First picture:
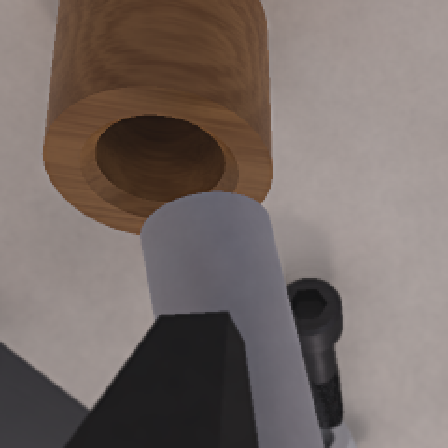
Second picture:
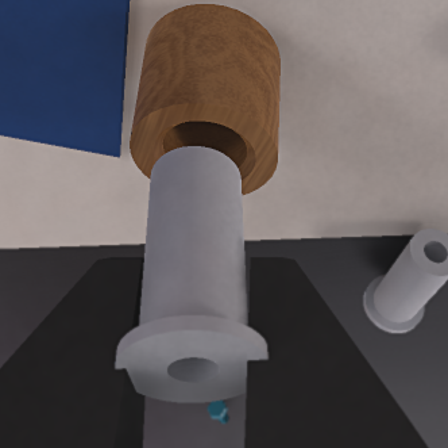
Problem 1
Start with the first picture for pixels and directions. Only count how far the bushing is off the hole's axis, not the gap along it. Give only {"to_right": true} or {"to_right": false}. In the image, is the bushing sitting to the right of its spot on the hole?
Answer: {"to_right": true}

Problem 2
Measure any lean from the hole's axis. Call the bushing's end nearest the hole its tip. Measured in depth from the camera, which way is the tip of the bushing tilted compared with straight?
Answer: Toward the camera

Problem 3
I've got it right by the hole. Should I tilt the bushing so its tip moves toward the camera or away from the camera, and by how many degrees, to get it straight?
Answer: Tip away from the camera, 2°

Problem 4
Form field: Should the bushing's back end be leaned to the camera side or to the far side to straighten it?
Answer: The back end should be leaned 2° to the camera side.

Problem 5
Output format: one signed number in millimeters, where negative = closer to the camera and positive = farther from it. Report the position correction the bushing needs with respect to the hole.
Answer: 1.7

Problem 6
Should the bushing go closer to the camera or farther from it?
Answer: Farther

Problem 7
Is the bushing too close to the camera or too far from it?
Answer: Too close

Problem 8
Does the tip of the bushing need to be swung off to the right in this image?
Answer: Yes.

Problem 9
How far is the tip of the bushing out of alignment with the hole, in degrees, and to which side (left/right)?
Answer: 10 degrees, left
